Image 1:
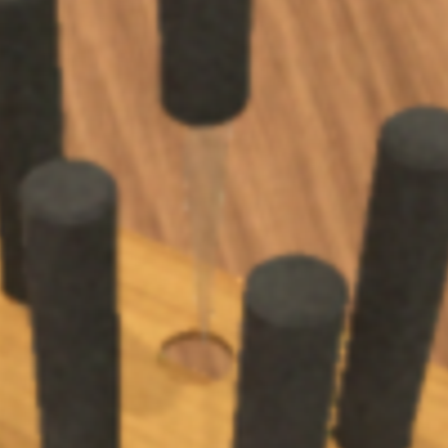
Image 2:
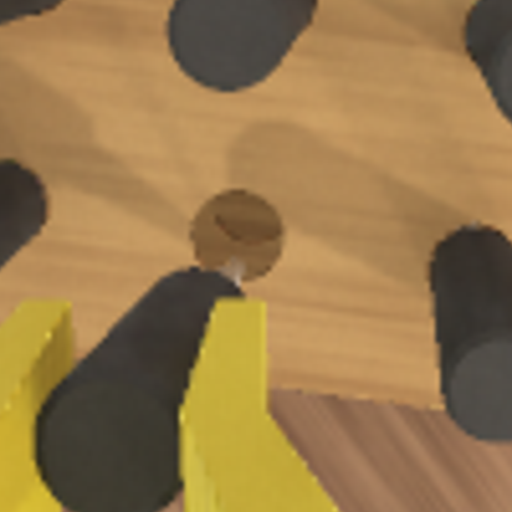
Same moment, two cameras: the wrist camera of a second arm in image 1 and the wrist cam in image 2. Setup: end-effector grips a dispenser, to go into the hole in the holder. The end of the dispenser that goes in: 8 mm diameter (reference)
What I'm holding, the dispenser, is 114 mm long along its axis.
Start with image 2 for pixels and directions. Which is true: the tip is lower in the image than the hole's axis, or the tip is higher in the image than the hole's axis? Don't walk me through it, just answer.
lower

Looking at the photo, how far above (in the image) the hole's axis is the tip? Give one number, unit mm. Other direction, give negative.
-3.9

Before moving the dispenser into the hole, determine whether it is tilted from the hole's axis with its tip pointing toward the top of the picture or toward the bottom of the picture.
down

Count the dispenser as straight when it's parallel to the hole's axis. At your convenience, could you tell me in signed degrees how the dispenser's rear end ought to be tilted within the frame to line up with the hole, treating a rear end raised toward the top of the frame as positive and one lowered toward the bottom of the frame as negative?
-5°

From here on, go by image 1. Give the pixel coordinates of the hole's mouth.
[195, 357]

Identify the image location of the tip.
[204, 342]

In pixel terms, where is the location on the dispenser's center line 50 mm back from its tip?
[204, 117]

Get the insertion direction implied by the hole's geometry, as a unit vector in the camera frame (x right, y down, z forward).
[0.05, 0.58, 0.81]

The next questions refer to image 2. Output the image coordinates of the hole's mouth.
[237, 236]

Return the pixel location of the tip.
[238, 263]

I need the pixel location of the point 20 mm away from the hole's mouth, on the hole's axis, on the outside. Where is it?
[223, 265]

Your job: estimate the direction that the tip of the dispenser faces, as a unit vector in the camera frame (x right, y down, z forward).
[-0.01, -0.14, 0.99]

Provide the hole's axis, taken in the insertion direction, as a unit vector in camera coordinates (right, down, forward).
[-0.01, -0.22, 0.97]

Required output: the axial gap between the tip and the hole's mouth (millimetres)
0.2 mm

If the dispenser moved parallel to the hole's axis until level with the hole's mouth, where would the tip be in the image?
[238, 263]

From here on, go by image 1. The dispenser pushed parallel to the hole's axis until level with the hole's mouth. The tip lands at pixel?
[204, 342]
